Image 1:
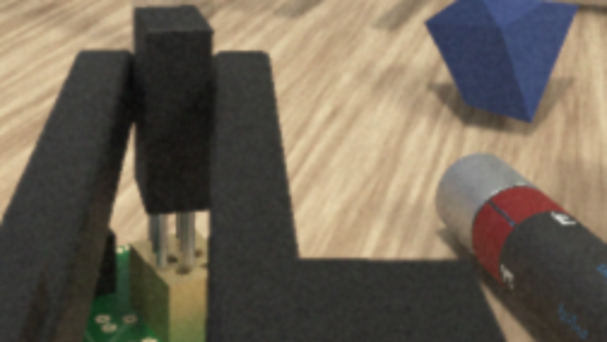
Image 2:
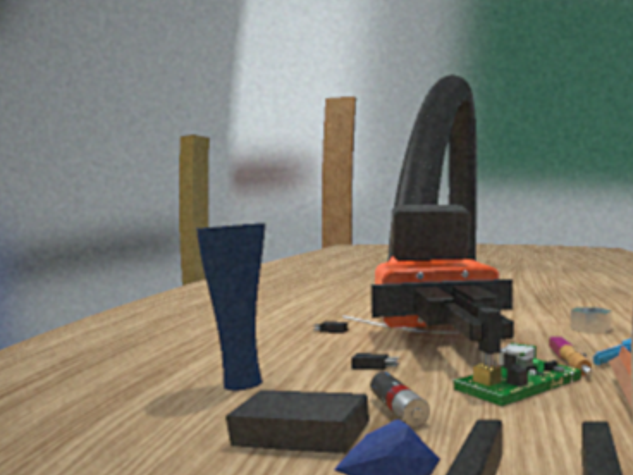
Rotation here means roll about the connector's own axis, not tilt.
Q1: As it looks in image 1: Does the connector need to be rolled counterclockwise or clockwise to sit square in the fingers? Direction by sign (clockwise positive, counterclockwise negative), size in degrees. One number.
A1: 11
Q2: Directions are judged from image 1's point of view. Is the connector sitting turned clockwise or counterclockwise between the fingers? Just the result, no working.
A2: Counterclockwise
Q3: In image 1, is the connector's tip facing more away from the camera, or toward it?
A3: Away
